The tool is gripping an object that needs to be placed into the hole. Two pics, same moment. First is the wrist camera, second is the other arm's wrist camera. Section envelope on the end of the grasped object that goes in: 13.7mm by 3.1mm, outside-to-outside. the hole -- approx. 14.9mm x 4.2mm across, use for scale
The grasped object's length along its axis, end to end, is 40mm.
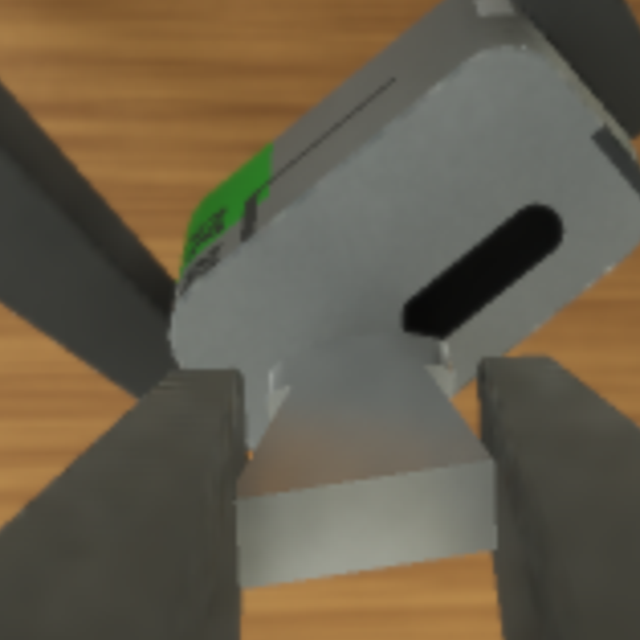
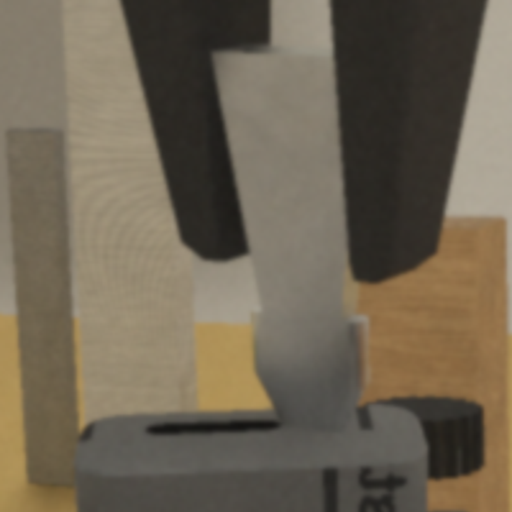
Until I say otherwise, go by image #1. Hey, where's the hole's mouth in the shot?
[482, 274]

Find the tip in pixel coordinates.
[359, 347]

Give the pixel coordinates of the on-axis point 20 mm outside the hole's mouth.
[496, 352]

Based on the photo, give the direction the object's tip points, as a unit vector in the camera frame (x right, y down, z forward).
[-0.05, -0.22, 0.97]

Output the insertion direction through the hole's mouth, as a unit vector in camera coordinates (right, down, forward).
[-0.05, -0.24, 0.97]

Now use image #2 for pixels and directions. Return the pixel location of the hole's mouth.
[213, 427]

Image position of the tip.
[313, 426]

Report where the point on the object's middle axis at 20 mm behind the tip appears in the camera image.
[306, 246]

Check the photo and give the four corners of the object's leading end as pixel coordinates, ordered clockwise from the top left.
[279, 424], [287, 420], [346, 428], [339, 433]

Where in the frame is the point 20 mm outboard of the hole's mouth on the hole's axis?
[205, 247]

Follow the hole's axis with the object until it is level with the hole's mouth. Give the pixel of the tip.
[313, 428]

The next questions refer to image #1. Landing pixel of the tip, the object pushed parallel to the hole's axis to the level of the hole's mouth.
[359, 346]

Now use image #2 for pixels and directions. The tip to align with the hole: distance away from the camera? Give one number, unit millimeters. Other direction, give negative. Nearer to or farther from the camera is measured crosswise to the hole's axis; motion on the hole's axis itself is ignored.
2

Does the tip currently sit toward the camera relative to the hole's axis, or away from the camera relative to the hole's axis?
Toward

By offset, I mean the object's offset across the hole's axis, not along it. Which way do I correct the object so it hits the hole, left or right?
left

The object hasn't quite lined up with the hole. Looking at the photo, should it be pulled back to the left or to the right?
It should be pulled back to the left.

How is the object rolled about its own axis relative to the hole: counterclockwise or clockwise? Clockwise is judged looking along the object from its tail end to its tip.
Clockwise

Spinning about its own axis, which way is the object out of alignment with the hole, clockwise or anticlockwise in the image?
It's out clockwise.

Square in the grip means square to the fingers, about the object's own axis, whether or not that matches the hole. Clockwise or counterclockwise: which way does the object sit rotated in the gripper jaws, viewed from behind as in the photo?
Counterclockwise

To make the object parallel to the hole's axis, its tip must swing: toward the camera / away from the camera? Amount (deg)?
Toward, 1°

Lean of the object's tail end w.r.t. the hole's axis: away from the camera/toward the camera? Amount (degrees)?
Toward, 1°

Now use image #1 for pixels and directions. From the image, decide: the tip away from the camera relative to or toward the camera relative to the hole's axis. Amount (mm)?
Away, 5 mm
